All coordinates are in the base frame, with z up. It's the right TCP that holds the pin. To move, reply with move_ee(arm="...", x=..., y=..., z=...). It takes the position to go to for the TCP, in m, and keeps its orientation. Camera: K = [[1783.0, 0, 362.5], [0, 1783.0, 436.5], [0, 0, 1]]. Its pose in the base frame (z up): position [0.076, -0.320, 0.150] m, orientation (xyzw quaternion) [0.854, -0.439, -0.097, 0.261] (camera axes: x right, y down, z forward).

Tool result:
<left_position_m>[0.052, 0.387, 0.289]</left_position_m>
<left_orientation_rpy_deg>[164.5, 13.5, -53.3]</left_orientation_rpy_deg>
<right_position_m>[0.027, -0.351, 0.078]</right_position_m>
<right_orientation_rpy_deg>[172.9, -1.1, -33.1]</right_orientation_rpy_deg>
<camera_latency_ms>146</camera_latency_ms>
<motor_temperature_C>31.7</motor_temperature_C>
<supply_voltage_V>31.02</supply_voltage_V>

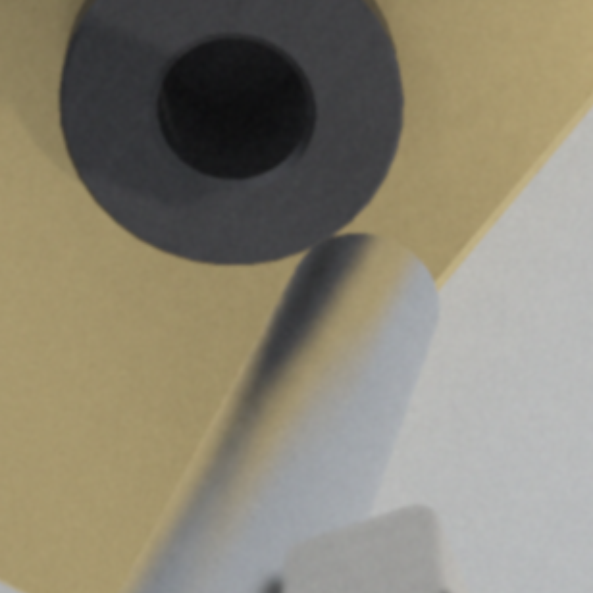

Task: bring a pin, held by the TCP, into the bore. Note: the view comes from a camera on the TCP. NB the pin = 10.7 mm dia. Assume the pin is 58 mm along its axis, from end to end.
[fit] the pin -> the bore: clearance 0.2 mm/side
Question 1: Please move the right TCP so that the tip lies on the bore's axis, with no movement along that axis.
move_ee(arm="right", x=0.029, y=-0.339, z=0.078)

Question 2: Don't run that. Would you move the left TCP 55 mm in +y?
move_ee(arm="left", x=0.052, y=0.442, z=0.289)
